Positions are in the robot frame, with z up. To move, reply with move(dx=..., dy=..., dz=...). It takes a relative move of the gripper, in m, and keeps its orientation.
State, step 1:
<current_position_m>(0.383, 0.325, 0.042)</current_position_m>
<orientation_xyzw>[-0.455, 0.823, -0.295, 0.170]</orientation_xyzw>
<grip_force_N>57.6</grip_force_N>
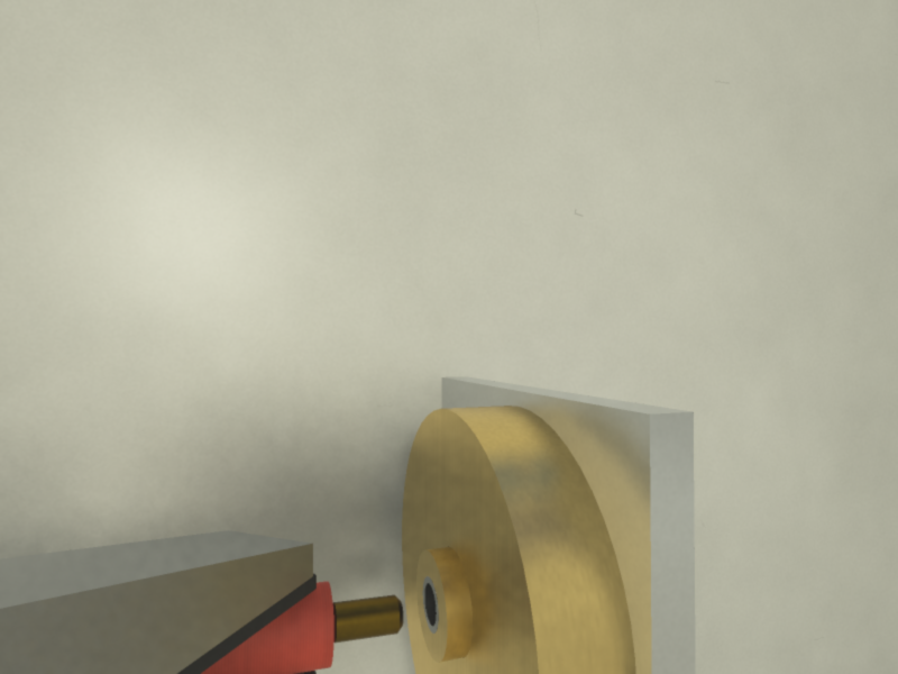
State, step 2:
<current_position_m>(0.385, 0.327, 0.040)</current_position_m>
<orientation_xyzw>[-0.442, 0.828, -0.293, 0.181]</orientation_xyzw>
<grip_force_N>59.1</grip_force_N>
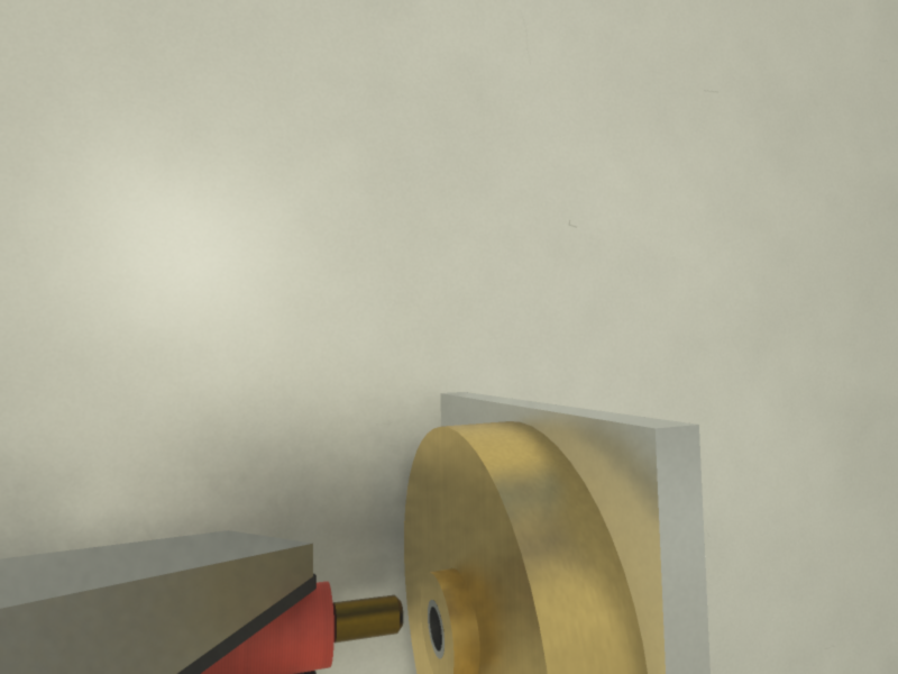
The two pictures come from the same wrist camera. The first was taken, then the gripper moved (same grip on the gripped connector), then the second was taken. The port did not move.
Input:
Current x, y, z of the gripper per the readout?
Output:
(0.385, 0.327, 0.040)
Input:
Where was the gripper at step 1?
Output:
(0.383, 0.325, 0.042)
